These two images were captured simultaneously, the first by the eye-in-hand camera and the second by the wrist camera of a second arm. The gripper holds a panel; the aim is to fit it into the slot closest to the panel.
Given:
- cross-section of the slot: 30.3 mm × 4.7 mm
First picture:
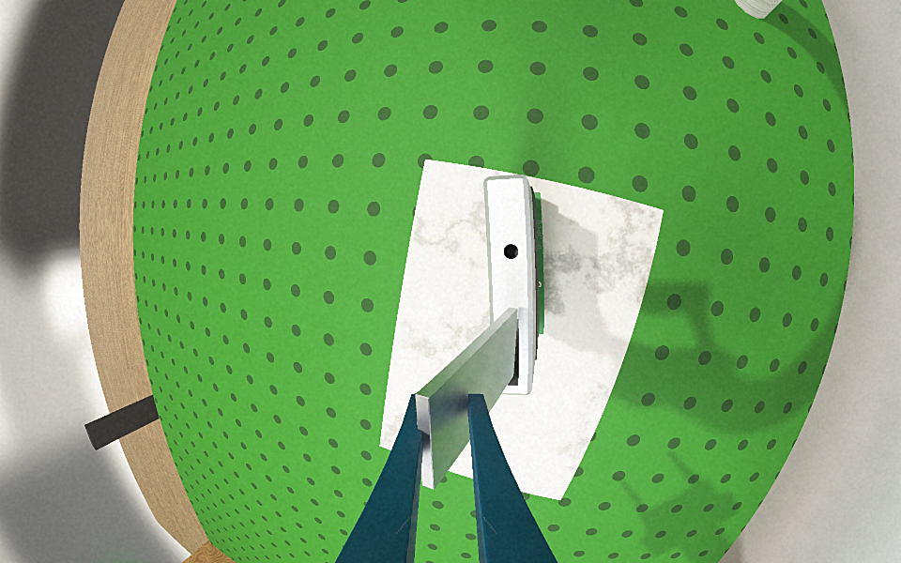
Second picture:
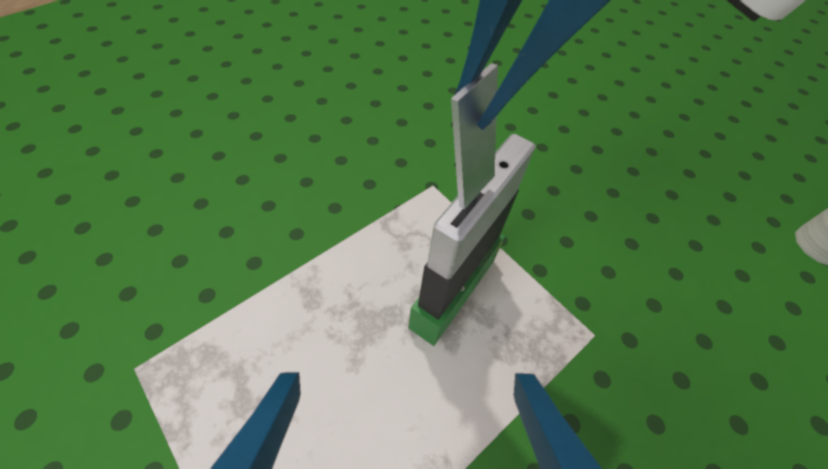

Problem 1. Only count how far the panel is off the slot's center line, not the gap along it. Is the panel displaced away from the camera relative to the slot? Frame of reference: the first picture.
No

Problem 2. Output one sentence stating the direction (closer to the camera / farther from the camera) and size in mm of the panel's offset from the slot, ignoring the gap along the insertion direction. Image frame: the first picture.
The panel is 7.2 mm closer to the camera.

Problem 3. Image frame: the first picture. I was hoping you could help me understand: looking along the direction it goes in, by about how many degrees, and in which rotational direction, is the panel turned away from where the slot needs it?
4° clockwise

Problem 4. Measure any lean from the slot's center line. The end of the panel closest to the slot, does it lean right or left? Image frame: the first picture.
It leans right.

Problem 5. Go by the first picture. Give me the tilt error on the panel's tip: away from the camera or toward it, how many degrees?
Toward the camera, 7°

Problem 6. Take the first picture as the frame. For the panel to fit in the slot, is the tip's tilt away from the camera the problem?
No
